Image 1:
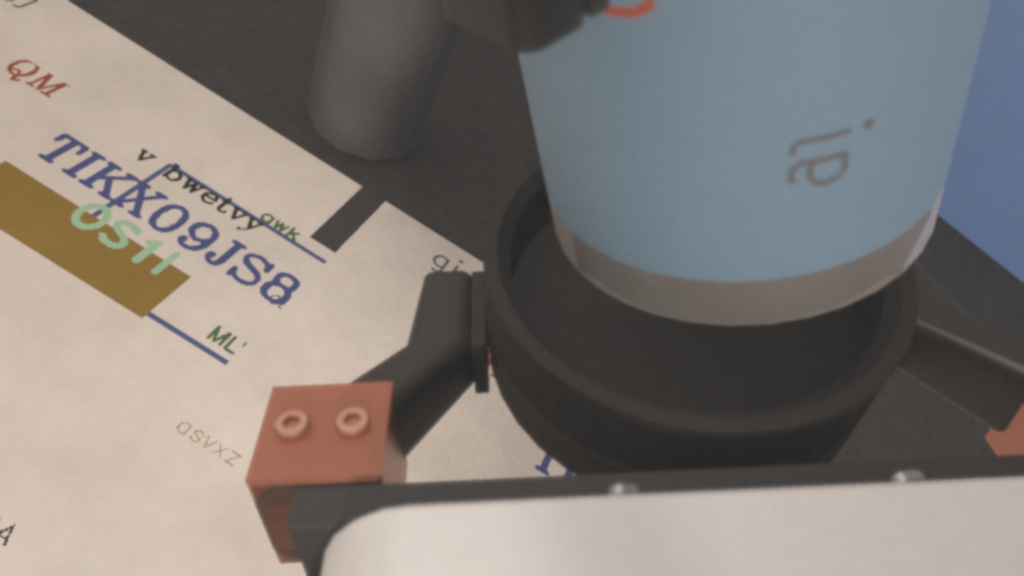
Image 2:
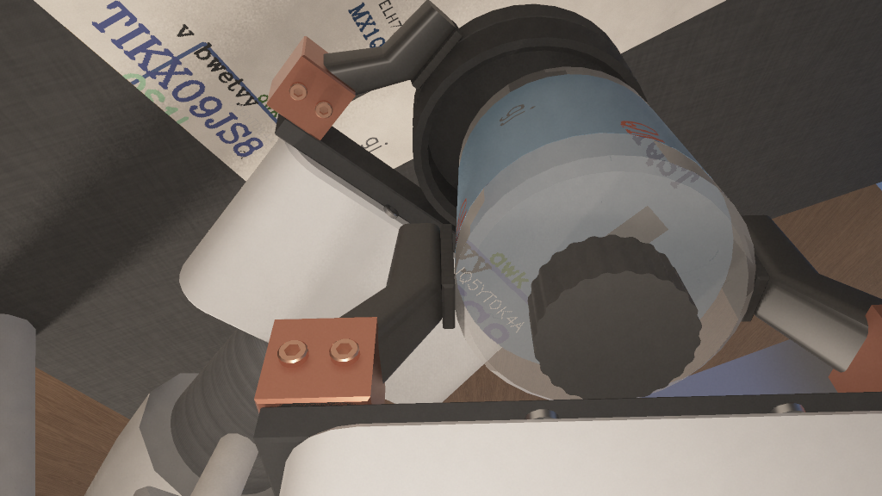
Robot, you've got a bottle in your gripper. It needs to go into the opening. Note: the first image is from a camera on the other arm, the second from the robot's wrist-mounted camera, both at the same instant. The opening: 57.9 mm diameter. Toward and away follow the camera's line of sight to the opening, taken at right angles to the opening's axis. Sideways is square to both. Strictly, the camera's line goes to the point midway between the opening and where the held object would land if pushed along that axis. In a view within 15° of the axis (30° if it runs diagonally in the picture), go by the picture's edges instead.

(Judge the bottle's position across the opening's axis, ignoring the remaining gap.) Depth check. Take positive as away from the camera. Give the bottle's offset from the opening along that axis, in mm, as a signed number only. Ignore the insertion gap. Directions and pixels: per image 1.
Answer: +5.8
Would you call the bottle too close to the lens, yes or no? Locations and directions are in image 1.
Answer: No
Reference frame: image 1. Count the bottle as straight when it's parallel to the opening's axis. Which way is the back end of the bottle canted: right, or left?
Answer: It's canted left.
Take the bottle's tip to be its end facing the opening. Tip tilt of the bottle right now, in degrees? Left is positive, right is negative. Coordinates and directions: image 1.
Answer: -12°
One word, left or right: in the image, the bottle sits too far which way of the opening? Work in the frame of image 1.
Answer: right
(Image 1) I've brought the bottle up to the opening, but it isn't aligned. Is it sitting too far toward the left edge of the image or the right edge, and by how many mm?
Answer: The right edge, 3.9 mm
